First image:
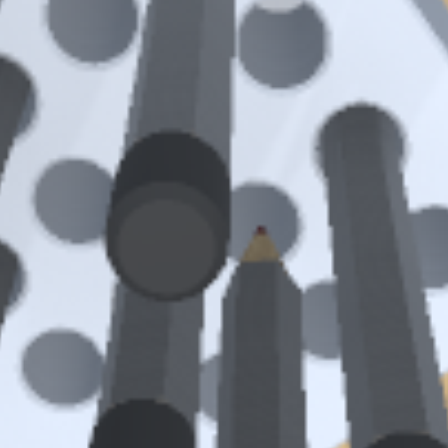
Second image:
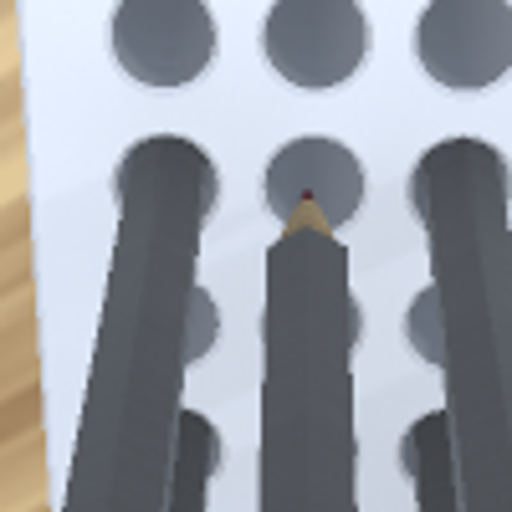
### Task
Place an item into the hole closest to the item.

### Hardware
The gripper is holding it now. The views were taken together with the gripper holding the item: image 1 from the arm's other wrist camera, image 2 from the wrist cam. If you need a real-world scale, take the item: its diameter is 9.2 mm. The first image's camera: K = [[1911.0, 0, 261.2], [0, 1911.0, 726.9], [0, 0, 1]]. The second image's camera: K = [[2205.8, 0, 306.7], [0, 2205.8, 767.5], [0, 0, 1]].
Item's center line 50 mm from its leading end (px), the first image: [261, 403]
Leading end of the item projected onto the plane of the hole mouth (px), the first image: [261, 224]
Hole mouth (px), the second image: [314, 188]
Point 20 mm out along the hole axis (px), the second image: [314, 258]
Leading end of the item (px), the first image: [261, 229]
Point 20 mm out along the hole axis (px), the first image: [256, 288]
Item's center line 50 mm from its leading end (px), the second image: [307, 395]
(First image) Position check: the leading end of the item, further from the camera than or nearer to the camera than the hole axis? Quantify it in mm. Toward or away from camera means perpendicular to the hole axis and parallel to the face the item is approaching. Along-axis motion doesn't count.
Nearer, 0.4 mm
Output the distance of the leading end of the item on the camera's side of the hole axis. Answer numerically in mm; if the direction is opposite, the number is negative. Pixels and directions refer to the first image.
0.4
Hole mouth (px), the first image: [256, 227]
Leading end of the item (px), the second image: [307, 194]
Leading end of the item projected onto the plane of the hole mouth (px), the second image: [307, 188]
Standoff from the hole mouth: 1.9 mm
